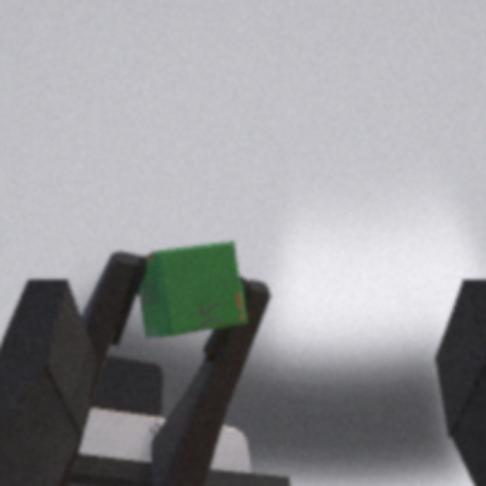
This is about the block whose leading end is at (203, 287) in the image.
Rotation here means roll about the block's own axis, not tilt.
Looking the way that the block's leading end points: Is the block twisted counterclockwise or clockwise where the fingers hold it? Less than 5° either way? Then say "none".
clockwise
